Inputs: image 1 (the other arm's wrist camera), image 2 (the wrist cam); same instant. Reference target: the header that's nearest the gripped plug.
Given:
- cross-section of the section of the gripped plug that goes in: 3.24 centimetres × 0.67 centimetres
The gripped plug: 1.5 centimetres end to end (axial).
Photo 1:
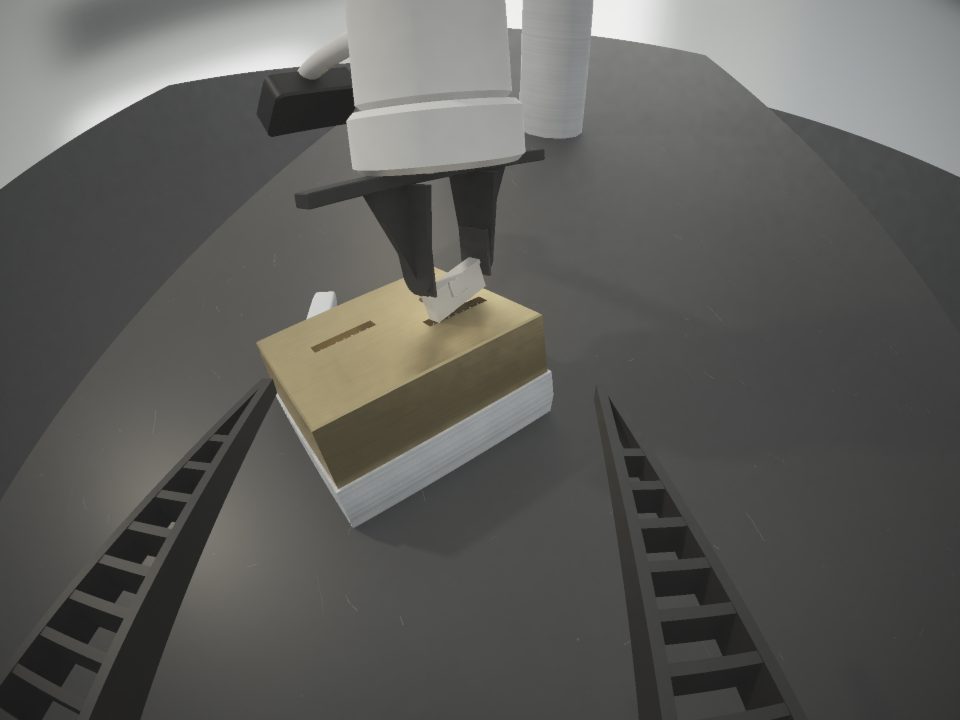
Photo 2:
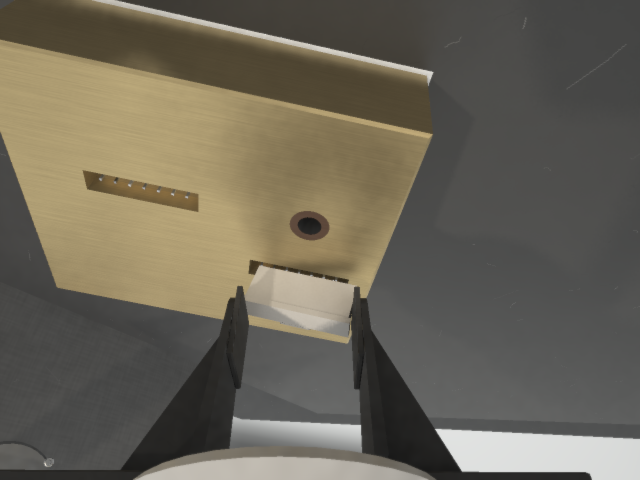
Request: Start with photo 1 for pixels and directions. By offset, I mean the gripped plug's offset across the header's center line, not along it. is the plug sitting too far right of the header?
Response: yes
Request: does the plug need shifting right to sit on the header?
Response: no
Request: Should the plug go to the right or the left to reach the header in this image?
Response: The left
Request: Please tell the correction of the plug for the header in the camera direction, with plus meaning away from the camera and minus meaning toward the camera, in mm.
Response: -3 mm
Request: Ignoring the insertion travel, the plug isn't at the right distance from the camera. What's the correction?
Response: Bring it closer to the camera.
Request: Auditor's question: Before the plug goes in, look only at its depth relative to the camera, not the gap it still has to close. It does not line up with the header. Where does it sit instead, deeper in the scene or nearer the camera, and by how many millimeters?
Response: Deeper in the scene, 3 mm
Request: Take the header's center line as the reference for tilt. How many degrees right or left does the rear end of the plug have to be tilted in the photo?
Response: 6.8° right.
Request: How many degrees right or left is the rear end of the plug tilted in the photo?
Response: 6.8° left.
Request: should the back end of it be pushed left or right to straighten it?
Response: right
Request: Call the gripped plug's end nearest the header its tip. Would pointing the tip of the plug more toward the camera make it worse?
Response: No
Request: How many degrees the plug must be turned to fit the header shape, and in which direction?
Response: 9.7° clockwise
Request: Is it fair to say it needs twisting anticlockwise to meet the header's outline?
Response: No
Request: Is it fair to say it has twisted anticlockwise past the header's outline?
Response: Yes
